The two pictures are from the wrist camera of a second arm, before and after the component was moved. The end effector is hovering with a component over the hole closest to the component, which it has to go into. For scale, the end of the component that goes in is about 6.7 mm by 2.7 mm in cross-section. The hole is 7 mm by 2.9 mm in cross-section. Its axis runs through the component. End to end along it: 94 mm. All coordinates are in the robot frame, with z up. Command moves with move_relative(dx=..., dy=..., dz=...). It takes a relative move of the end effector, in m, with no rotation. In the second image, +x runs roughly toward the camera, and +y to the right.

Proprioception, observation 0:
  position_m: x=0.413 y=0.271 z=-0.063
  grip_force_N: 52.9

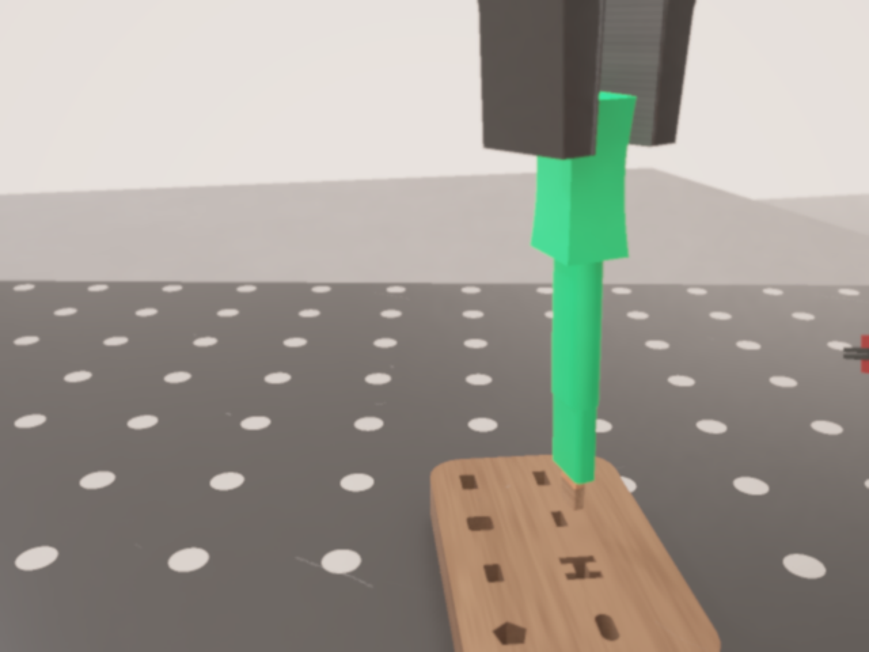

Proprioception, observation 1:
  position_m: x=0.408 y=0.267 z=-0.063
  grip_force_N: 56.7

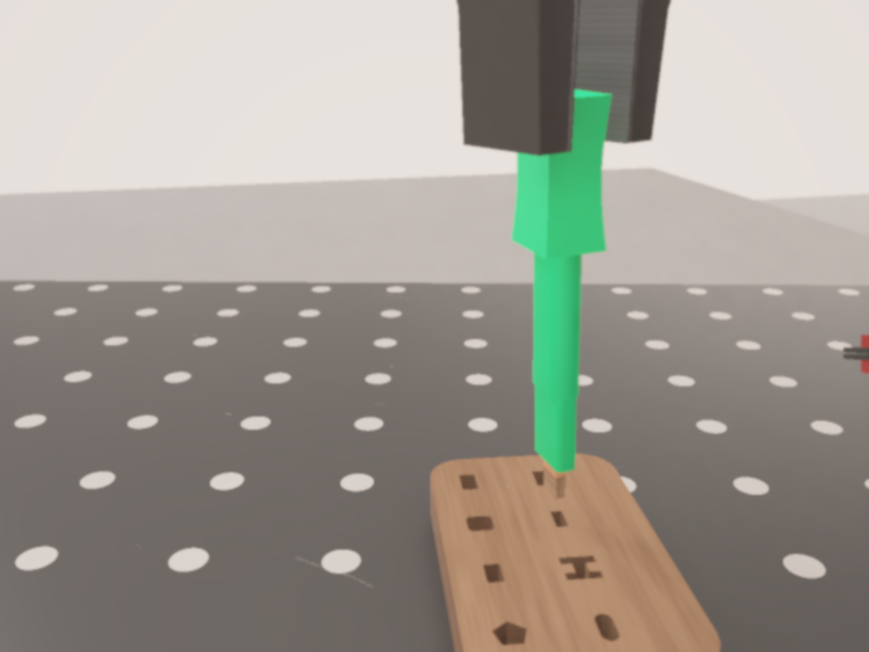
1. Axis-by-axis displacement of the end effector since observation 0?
x=-0.005 y=-0.004 z=0.000
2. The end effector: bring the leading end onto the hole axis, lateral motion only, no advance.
move_relative(dx=0.000, dy=0.002, dz=0.000)
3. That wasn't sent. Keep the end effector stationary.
move_relative(dx=0.000, dy=0.000, dz=0.000)
